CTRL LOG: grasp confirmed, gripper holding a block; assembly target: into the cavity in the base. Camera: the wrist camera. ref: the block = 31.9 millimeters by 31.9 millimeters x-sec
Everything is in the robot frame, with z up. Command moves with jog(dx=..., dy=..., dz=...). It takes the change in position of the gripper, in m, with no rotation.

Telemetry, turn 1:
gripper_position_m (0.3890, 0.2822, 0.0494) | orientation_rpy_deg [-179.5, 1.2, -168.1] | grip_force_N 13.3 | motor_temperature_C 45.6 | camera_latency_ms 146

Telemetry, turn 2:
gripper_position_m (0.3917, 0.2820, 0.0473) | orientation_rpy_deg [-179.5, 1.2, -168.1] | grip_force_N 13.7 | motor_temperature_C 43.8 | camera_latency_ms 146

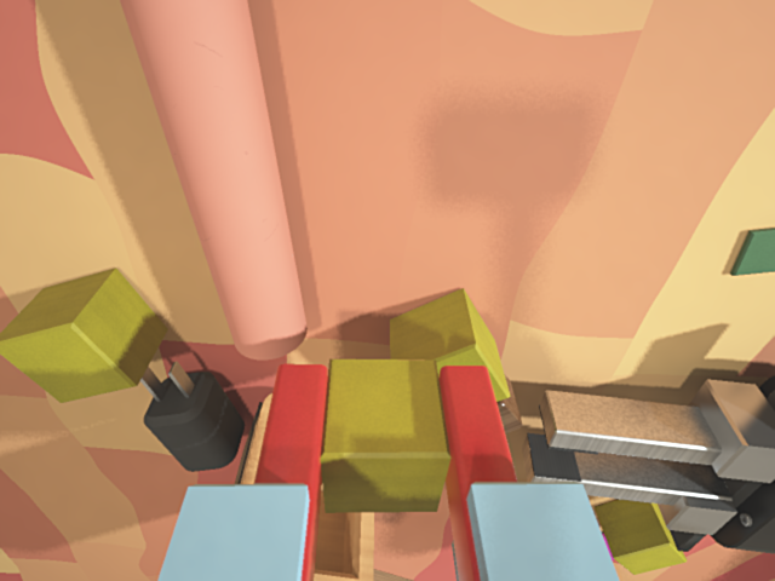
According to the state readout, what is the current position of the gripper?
(0.3917, 0.2820, 0.0473)
